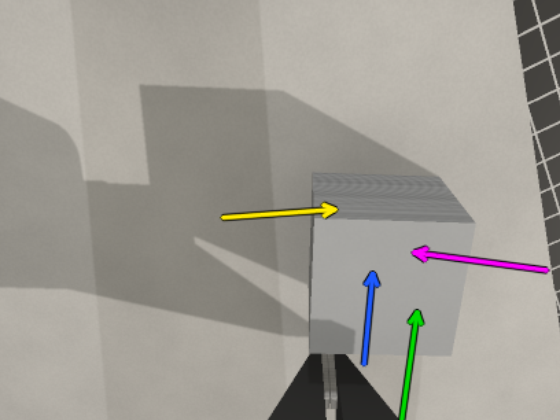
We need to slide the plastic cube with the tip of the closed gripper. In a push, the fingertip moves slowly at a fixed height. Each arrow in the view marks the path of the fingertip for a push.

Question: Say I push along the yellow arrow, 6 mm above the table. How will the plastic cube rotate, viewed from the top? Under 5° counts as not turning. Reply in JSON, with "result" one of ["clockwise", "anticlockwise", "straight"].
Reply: {"result": "clockwise"}
